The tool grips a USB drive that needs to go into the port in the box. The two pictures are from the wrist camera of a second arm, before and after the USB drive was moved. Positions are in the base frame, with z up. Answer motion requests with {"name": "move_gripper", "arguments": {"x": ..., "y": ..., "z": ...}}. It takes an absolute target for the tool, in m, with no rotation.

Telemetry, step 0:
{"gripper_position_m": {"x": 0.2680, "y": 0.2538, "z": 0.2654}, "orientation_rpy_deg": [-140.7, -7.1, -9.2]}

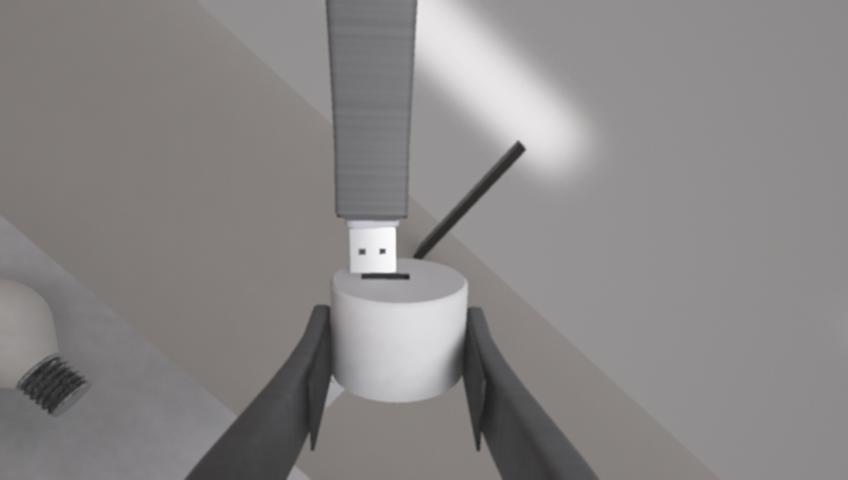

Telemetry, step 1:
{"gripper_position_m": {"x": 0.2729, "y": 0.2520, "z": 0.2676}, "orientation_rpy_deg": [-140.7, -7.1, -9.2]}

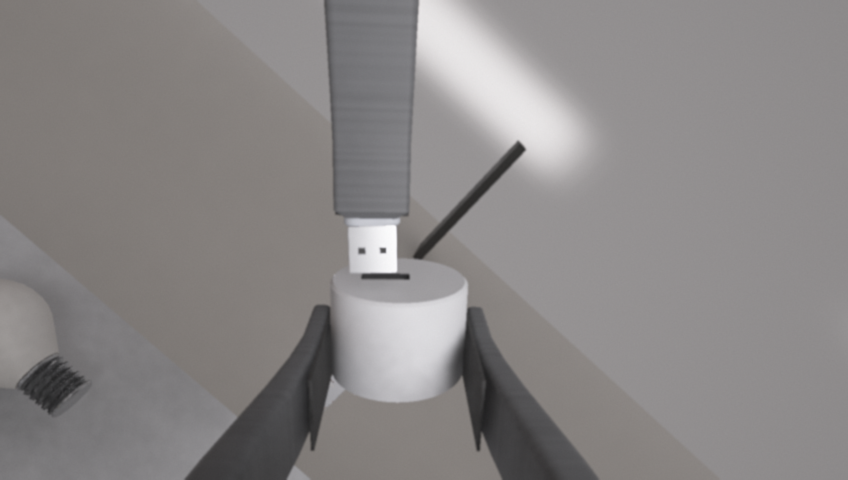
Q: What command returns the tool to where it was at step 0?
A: {"name": "move_gripper", "arguments": {"x": 0.2680, "y": 0.2538, "z": 0.2654}}
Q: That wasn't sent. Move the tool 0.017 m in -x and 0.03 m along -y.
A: {"name": "move_gripper", "arguments": {"x": 0.2559, "y": 0.2220, "z": 0.2676}}
